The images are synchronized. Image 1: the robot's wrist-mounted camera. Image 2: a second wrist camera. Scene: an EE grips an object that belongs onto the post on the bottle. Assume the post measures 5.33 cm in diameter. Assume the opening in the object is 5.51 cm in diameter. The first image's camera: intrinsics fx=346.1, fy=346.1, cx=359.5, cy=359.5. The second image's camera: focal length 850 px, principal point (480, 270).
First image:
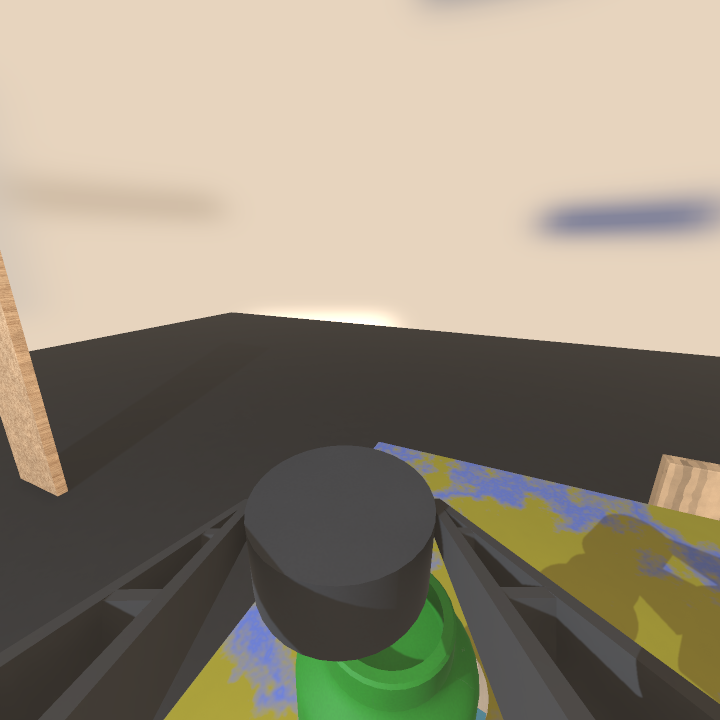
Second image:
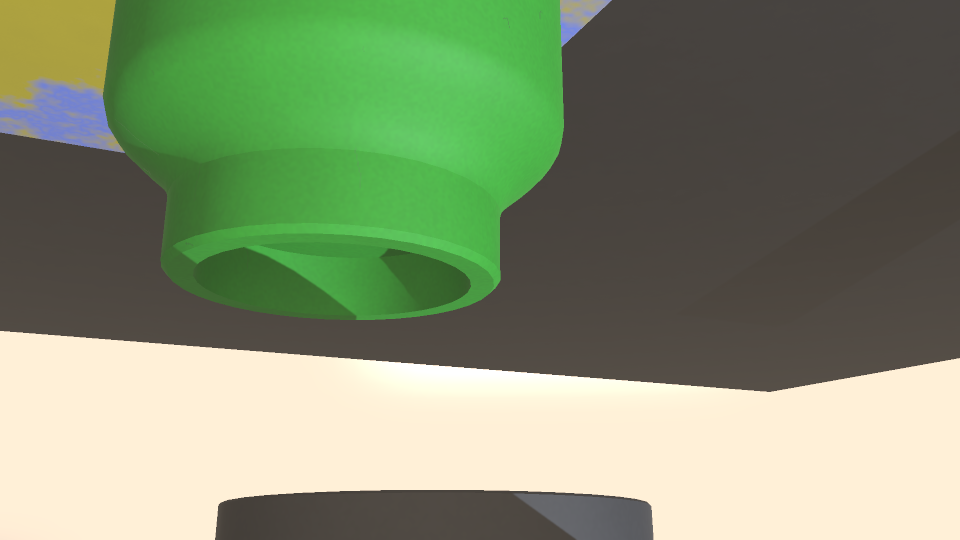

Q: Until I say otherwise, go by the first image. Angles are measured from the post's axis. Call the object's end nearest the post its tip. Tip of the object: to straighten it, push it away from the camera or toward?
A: Toward
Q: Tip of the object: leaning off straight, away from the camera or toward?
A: Away
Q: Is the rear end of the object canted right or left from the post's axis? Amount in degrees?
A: 0°
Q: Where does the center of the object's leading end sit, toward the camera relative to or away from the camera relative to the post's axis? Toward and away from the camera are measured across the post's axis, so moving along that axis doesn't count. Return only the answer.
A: toward
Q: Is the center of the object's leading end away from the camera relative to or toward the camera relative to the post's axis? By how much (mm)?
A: toward, 11.8 mm
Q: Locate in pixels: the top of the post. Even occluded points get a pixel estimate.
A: (387, 607)
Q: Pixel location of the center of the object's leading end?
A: (342, 563)
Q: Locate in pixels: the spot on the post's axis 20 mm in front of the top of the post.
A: (389, 568)
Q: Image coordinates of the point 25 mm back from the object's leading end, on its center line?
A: (341, 503)
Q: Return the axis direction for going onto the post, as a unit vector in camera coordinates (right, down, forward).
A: [-0.01, 0.96, 0.29]
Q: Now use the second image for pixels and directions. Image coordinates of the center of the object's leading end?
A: (437, 506)
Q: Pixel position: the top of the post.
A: (335, 284)
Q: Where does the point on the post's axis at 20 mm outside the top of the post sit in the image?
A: (329, 409)
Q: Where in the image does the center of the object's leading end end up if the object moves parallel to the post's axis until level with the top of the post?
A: (440, 265)
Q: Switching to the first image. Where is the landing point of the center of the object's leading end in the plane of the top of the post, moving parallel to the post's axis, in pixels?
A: (343, 637)
